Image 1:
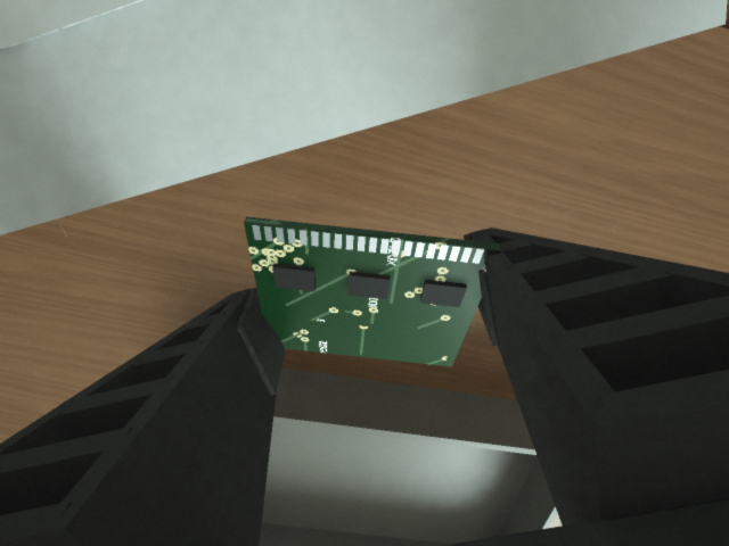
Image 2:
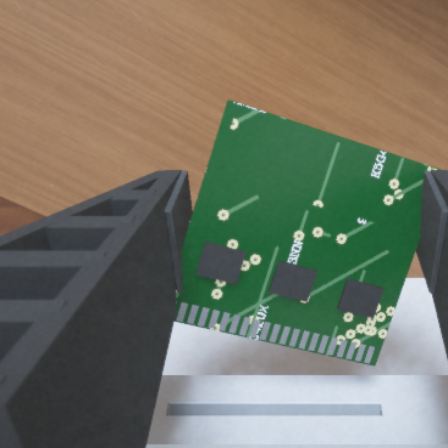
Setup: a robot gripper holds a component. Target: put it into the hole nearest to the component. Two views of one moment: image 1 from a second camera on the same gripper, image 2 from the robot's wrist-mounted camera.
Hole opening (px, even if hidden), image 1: (339, 124)
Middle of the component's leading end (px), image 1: (372, 232)
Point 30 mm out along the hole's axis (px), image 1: (389, 290)
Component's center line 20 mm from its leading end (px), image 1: (365, 301)
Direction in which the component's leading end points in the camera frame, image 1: [0.06, -0.62, -0.78]
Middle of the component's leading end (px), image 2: (272, 342)
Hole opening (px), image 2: (274, 408)
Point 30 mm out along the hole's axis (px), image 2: (270, 299)
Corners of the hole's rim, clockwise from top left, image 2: (168, 402), (380, 402), (382, 415), (165, 415)
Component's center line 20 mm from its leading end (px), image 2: (304, 245)
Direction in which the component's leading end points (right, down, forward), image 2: [-0.31, 0.95, 0.09]
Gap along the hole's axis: 18.6 mm
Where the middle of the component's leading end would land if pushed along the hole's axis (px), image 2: (274, 406)
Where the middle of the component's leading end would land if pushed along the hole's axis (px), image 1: (339, 123)
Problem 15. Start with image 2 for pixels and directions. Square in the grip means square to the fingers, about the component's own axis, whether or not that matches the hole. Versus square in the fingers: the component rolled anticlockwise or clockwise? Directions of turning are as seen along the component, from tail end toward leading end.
Anticlockwise
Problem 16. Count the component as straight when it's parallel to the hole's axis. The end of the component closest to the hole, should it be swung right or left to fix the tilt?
It should be swung right.
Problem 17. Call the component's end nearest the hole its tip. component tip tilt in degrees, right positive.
-20
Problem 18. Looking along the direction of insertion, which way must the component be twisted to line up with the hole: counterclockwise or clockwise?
clockwise
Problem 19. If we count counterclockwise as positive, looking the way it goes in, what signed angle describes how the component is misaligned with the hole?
8°
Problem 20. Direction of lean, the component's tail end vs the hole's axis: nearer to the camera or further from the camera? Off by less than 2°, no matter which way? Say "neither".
Further
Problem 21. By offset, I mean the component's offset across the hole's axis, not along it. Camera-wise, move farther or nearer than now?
Nearer
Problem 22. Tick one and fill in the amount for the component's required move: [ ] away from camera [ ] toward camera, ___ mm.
Toward camera, 0.6 mm
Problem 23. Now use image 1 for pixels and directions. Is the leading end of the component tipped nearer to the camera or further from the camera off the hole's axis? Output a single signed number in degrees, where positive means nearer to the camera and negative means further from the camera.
25
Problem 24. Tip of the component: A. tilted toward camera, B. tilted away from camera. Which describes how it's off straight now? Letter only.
A
